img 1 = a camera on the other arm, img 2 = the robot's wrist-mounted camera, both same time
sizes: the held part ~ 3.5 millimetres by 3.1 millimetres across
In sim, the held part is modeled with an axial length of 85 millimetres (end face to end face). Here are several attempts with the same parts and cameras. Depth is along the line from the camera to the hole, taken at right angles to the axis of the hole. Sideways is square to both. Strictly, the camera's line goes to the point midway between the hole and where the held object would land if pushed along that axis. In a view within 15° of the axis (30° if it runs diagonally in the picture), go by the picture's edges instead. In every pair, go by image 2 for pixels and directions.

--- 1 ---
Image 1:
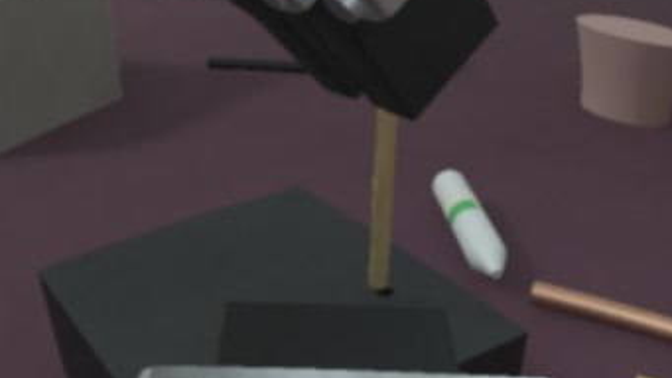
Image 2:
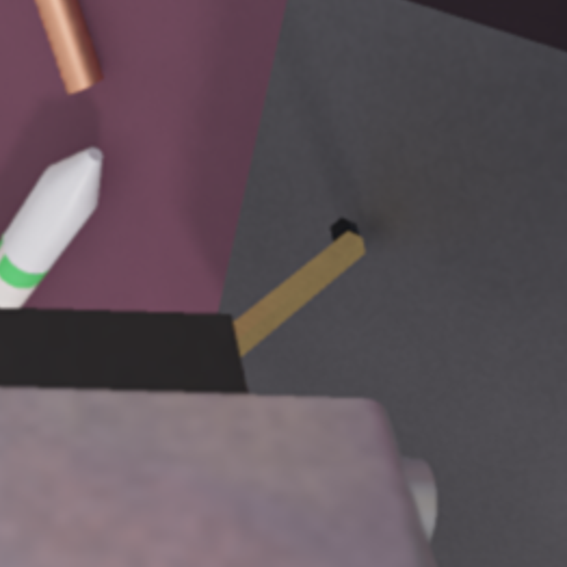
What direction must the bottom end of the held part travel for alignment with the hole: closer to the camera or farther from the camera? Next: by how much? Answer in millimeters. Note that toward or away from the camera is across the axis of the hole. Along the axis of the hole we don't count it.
1.3 mm farther

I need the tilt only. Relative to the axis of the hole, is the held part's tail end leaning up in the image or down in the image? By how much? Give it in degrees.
1 degree up

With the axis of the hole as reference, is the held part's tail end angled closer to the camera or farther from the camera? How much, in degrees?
2 degrees closer

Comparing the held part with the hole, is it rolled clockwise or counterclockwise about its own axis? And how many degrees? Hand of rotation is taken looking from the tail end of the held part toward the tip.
0 degrees

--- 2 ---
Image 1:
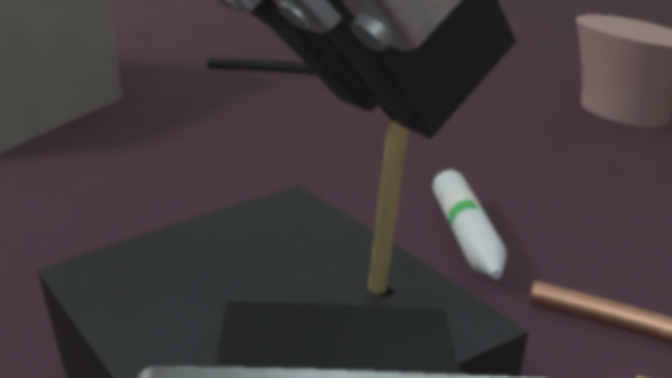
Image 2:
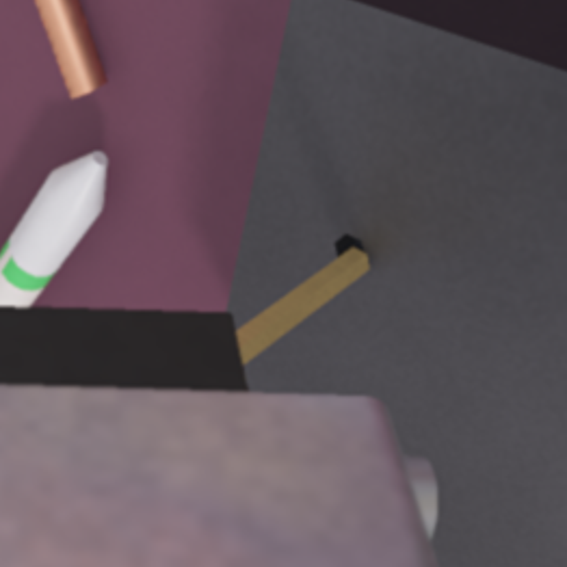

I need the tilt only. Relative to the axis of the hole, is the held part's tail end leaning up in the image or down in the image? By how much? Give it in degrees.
4 degrees up

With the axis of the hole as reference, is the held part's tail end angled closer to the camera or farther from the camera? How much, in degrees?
5 degrees closer

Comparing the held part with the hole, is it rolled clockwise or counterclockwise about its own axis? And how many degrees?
0 degrees

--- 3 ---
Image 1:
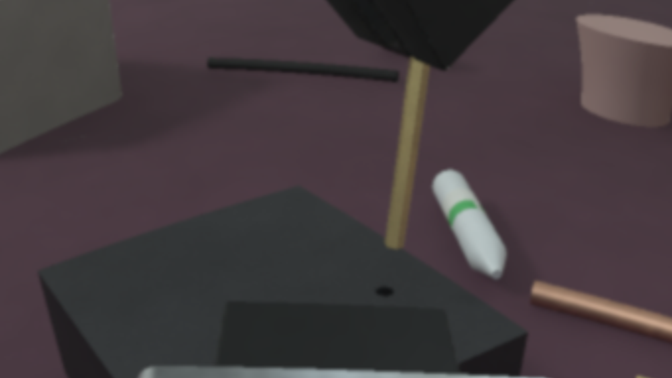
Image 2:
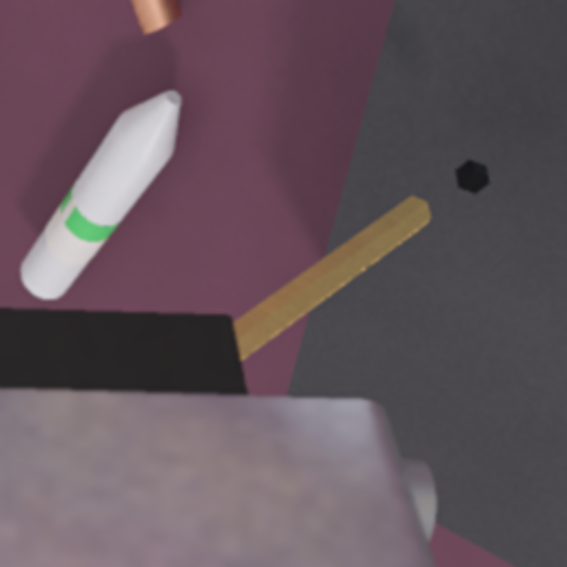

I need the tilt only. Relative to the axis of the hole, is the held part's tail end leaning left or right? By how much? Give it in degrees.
7 degrees left

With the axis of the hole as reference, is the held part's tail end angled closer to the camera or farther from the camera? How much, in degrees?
4 degrees farther

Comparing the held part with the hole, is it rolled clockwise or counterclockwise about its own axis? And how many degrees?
6 degrees counterclockwise

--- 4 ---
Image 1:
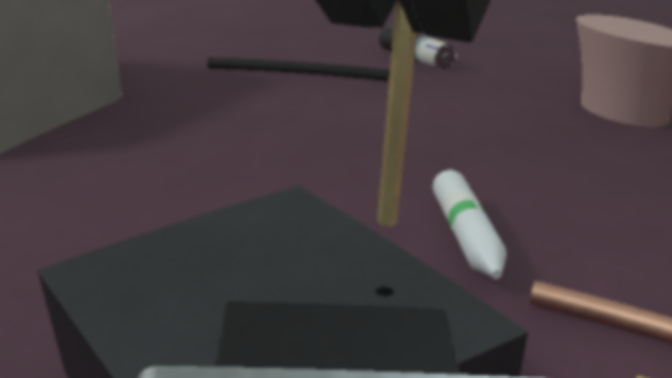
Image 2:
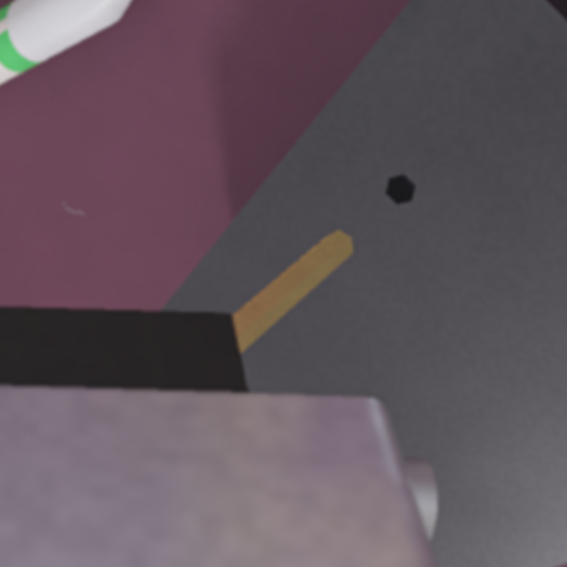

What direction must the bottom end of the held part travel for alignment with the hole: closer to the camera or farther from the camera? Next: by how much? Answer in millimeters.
0.1 mm closer

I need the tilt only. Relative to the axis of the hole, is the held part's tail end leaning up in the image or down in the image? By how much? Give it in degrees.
1 degree up

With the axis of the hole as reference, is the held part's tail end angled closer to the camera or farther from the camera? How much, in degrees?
5 degrees closer

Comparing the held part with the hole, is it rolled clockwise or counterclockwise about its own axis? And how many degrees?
16 degrees counterclockwise

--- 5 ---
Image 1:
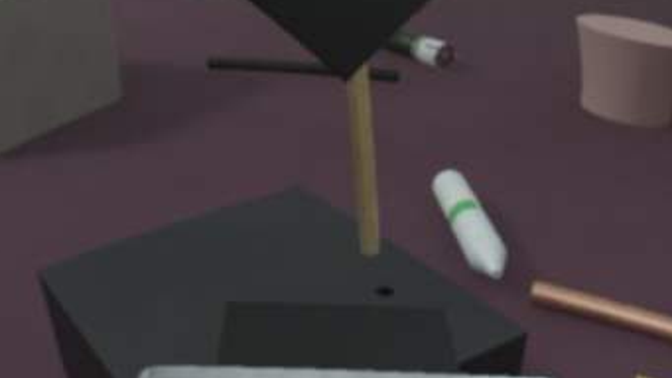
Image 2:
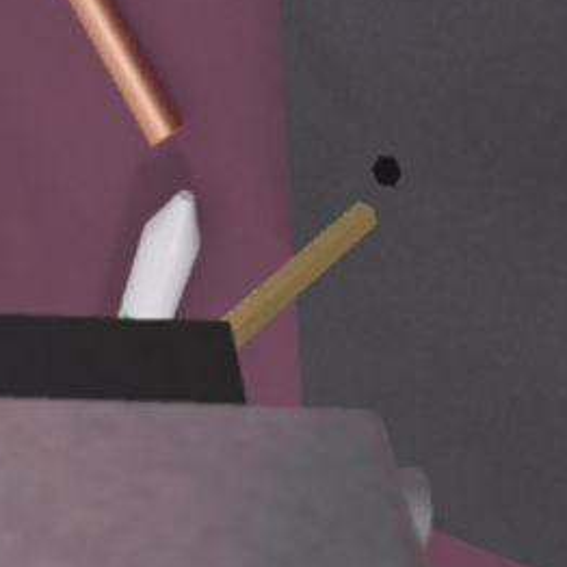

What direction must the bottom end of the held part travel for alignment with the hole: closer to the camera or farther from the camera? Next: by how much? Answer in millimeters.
1.5 mm farther

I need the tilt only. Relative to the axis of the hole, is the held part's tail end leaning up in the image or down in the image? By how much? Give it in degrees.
3 degrees down

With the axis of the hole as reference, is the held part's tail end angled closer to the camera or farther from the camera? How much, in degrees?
4 degrees closer

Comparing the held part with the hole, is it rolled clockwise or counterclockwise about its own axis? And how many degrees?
18 degrees clockwise
